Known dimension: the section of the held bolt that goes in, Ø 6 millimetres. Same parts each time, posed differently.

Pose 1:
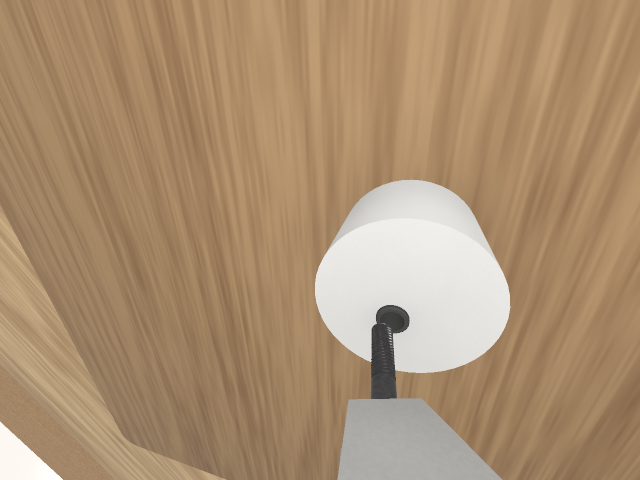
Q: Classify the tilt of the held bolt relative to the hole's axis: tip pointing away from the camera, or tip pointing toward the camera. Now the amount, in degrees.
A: 0°
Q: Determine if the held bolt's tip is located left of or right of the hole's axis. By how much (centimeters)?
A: 0.25 cm left
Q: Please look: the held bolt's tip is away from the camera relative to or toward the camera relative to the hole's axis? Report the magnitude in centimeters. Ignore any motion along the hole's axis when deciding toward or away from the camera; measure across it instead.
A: 0.24 cm away
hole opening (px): [392, 321]
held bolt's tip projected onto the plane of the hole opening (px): [382, 326]
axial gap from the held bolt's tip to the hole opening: 0.17 cm

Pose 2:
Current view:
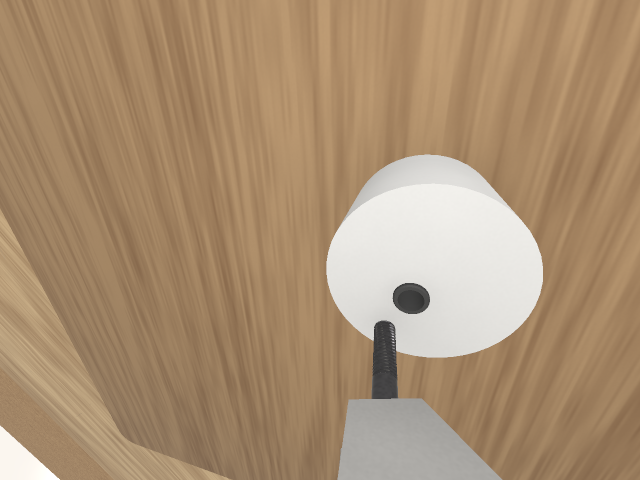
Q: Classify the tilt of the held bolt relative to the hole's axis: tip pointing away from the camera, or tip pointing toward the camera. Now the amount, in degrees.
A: 2° toward
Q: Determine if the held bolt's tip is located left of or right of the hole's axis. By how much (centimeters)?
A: 0.64 cm left
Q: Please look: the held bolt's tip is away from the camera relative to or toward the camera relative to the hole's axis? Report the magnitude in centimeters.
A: 1.02 cm away
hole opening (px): [410, 300]
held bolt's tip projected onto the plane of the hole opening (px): [384, 326]
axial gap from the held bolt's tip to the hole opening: 0.04 cm

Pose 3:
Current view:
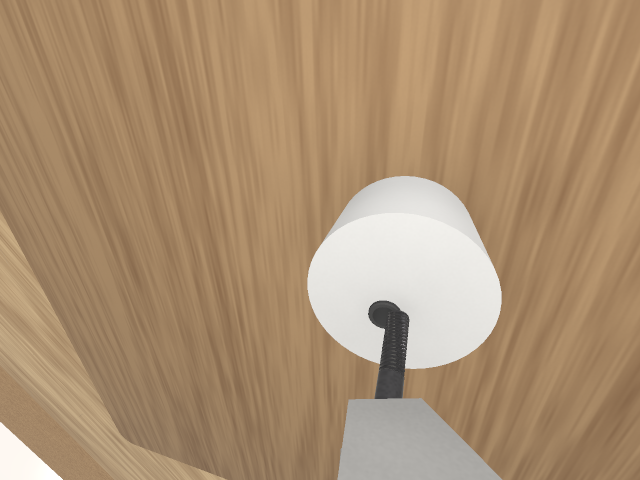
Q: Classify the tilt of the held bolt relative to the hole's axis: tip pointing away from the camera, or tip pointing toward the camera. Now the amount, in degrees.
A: 12° toward
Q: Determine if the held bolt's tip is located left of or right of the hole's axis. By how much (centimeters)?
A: 0.37 cm right
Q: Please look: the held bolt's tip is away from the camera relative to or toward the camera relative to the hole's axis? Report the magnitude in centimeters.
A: 0.27 cm toward
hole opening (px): [384, 316]
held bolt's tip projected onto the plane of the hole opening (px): [398, 311]
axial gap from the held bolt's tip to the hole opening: 0.21 cm

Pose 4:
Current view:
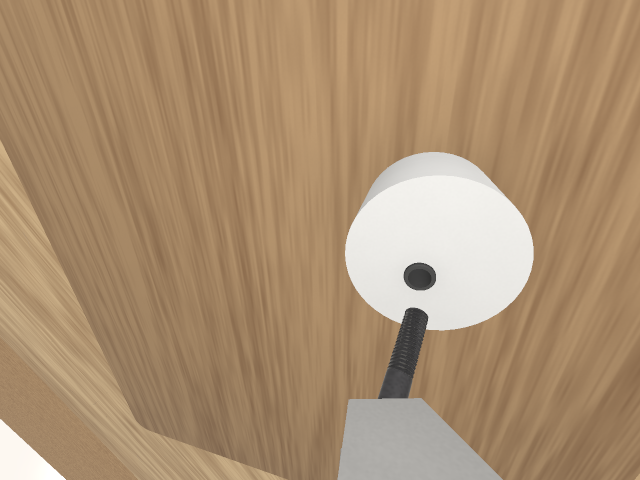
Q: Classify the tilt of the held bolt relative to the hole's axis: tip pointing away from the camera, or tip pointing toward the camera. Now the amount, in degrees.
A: 16° toward
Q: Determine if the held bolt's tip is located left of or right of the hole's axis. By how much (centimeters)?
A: 0.08 cm left
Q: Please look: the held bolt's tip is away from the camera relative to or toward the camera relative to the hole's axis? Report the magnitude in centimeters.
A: 0.11 cm away
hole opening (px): [419, 278]
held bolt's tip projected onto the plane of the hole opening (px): [416, 281]
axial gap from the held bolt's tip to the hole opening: 1.58 cm

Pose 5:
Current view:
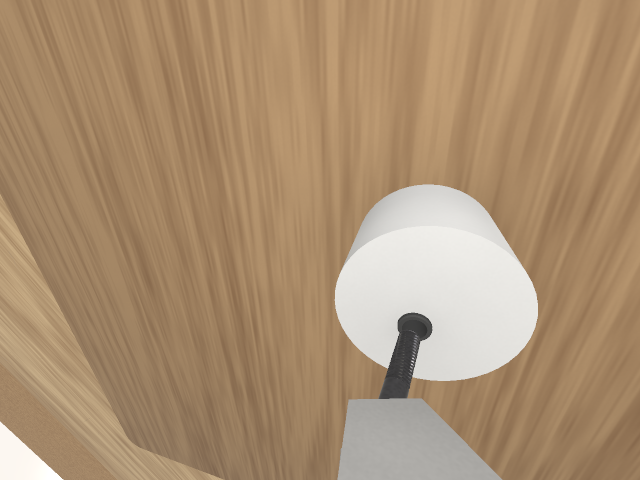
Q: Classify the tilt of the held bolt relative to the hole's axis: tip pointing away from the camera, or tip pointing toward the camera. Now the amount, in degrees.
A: 2° away
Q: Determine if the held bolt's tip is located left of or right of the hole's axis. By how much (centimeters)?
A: 0.12 cm left
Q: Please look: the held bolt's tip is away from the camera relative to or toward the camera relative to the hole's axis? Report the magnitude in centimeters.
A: 0.12 cm away
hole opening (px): [414, 329]
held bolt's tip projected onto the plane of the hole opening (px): [409, 332]
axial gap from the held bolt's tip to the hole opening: 0.21 cm

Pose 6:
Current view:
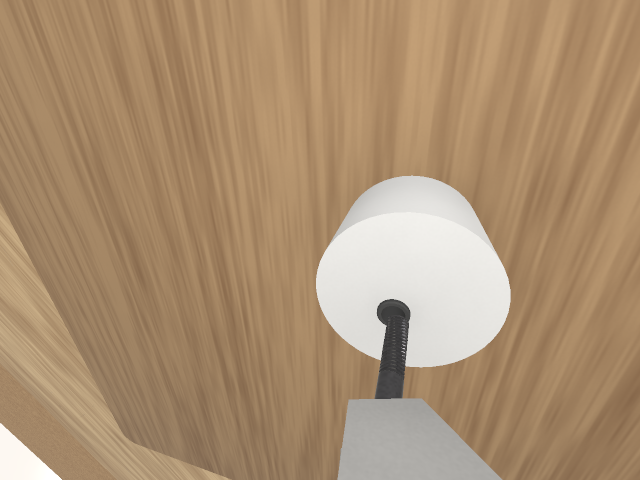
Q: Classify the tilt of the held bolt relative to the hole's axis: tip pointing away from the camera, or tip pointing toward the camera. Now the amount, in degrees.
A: 8° toward
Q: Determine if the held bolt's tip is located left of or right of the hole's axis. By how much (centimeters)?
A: 0.15 cm right
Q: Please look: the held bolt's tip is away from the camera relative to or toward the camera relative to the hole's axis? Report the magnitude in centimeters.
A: 0.06 cm toward
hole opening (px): [393, 315]
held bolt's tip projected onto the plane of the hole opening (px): [398, 314]
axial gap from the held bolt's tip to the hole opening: 0.31 cm

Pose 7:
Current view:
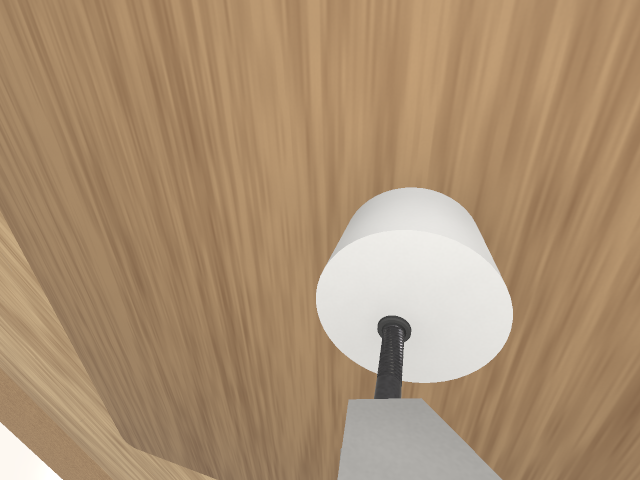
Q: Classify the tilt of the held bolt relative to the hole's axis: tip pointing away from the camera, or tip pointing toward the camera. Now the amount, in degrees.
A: 0°
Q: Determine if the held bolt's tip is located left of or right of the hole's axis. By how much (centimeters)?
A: 0.00 cm
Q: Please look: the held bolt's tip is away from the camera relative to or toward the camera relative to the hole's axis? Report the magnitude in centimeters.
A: 0.00 cm
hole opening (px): [393, 331]
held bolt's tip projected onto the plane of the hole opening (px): [393, 331]
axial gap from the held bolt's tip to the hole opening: 0.02 cm

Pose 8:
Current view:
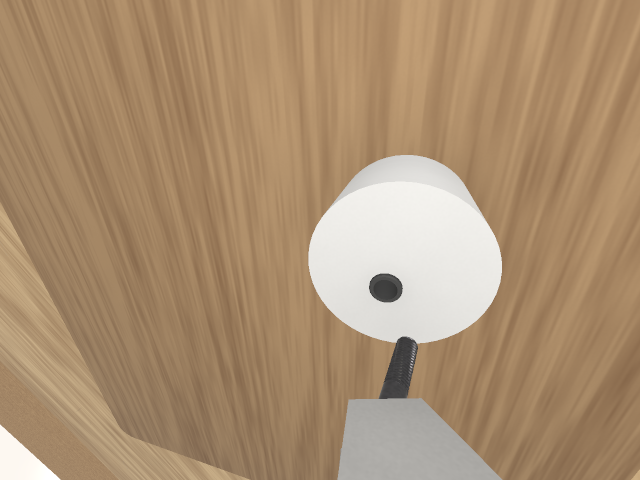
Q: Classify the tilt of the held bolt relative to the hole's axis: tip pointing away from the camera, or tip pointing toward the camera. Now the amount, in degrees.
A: 6° away
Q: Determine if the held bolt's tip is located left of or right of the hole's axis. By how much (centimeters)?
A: 0.73 cm right
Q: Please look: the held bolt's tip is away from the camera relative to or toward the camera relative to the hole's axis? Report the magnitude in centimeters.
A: 1.38 cm away
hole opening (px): [385, 290]
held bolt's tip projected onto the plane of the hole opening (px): [407, 331]
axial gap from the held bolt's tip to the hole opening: 0.56 cm
